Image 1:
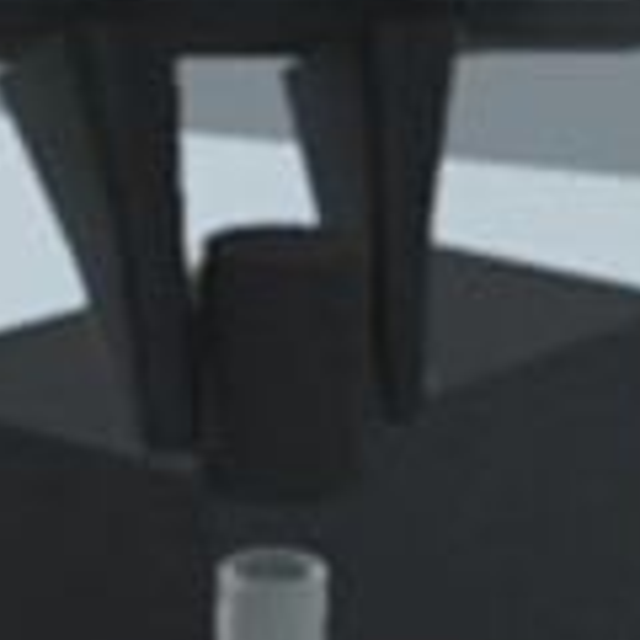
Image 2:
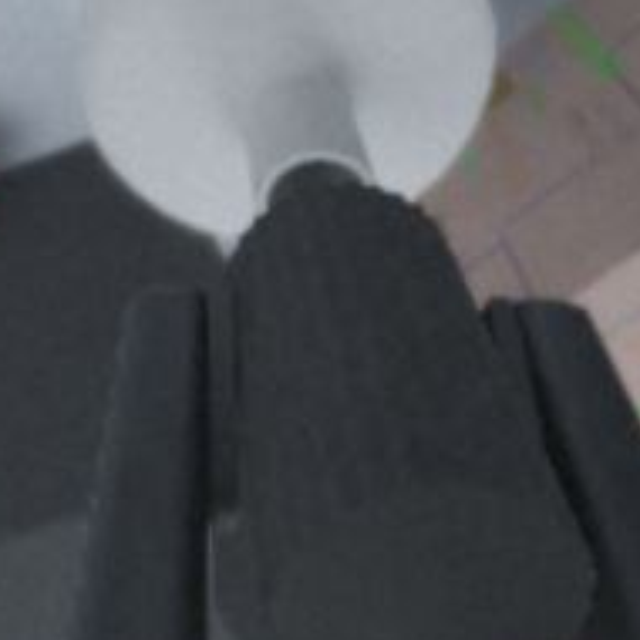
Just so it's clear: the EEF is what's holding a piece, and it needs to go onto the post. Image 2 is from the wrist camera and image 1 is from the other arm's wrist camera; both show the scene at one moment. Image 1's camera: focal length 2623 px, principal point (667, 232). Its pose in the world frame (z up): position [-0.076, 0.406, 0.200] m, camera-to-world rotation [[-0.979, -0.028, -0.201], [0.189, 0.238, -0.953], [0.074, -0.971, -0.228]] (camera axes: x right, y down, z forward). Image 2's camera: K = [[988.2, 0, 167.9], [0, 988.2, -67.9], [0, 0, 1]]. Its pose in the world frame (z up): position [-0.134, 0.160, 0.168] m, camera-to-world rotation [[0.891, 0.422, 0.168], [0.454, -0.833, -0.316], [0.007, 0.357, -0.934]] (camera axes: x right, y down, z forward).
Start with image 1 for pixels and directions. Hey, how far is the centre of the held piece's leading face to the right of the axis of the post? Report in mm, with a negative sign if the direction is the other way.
0.4
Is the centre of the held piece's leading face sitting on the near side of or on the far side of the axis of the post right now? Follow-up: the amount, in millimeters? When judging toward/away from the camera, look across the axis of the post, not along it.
Near side, 0.7 mm
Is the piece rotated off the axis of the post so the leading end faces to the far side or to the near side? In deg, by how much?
Far side, 1°
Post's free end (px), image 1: (273, 568)
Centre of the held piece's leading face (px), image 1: (281, 477)
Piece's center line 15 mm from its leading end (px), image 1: (284, 353)
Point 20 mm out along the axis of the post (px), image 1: (280, 405)
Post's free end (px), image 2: (317, 203)
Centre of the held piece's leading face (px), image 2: (337, 277)
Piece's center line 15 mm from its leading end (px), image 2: (378, 422)
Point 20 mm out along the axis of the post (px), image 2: (355, 361)
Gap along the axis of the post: 11.5 mm
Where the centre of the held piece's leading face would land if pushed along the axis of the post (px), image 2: (317, 195)
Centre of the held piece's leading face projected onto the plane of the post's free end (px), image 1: (277, 571)
